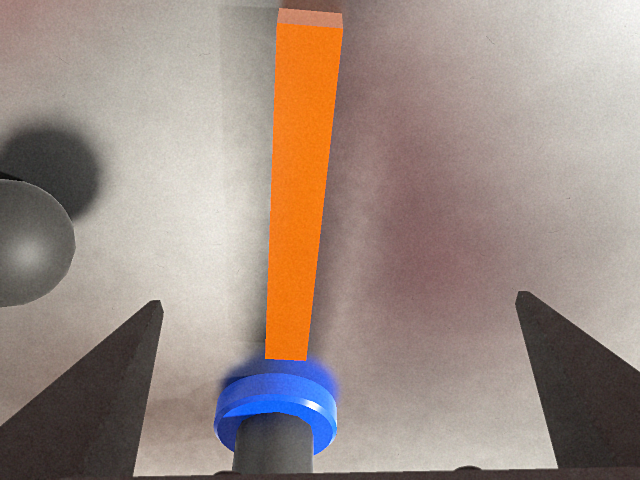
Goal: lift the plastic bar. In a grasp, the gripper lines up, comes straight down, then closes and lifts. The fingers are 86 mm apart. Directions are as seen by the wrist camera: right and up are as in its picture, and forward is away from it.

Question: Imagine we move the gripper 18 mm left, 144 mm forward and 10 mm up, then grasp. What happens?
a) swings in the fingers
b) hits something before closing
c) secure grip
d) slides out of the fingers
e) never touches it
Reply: e
